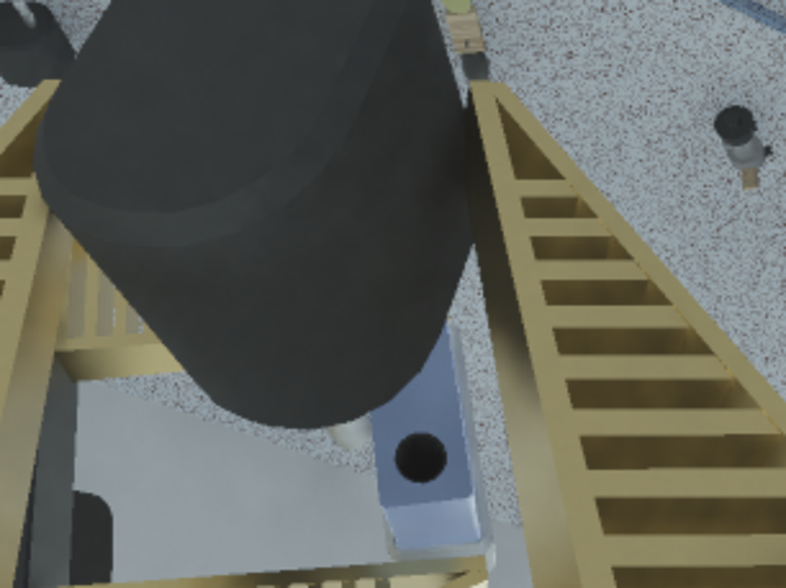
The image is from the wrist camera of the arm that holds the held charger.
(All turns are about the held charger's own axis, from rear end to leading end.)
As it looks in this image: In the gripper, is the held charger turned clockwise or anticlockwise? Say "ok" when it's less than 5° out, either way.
clockwise
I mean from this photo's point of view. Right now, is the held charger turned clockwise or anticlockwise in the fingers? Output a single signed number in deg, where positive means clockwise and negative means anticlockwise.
24
